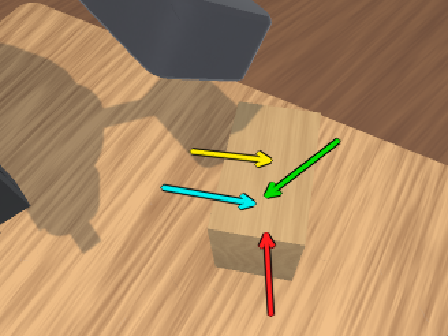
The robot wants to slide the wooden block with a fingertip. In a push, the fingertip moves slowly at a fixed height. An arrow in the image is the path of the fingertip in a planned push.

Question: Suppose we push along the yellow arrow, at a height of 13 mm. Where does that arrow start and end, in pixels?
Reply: From (192, 151) to (269, 160)

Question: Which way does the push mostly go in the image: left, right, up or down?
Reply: right

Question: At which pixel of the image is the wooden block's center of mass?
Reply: (265, 193)

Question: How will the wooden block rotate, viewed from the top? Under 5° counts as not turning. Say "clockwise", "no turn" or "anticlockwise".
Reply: clockwise
